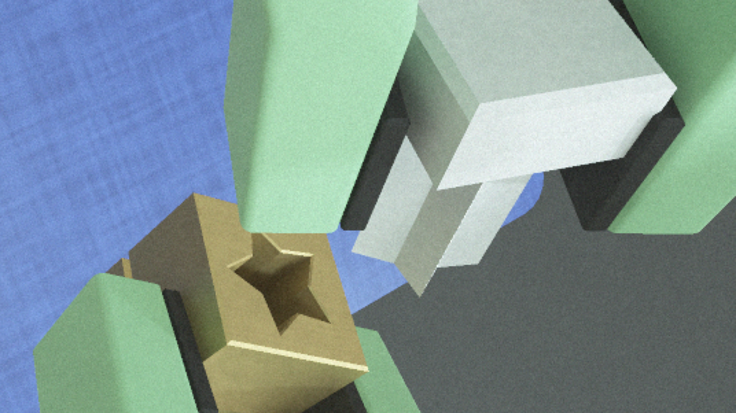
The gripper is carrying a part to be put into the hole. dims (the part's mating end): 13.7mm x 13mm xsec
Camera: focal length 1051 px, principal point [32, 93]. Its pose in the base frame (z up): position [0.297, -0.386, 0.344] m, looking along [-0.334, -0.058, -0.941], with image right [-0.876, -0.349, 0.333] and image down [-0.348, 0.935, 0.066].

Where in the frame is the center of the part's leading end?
[412, 240]

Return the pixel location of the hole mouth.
[281, 278]

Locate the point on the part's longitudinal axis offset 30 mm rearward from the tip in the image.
[502, 60]

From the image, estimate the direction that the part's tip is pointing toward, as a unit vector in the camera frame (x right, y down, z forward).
[0.01, 0.65, 0.76]

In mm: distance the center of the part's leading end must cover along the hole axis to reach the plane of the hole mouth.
15.3 mm

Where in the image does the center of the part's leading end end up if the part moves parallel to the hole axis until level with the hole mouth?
[321, 304]

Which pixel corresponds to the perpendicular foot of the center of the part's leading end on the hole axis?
[369, 213]

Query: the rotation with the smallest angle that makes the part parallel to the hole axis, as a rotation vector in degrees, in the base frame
[3, -21, -20]

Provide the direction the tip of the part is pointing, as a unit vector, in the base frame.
[-0.48, 0.56, -0.67]

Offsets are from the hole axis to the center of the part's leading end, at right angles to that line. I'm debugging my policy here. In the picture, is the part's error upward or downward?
Downward

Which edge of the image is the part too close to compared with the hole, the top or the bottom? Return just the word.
bottom

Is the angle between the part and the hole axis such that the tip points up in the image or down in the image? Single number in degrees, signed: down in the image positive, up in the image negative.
16

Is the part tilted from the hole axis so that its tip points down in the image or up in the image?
Down

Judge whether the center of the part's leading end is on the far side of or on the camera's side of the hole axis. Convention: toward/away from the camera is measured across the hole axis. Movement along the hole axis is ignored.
Far side

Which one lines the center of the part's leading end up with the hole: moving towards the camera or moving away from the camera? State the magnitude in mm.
Towards, 3.3 mm

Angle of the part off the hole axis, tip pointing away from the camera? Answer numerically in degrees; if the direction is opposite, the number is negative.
24

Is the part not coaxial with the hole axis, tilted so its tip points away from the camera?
Yes

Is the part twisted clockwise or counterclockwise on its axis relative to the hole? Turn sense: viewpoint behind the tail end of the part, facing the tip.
Counterclockwise
